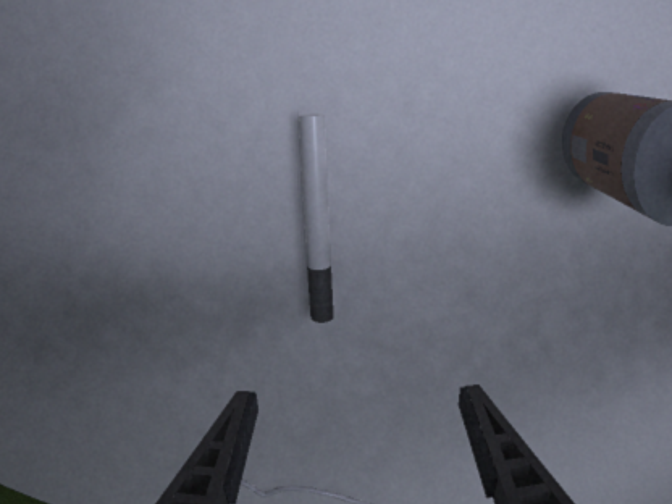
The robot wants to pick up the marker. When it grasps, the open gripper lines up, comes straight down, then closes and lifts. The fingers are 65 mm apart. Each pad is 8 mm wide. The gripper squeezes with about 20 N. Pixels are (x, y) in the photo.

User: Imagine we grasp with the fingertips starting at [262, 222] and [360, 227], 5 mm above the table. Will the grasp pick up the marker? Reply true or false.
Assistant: true
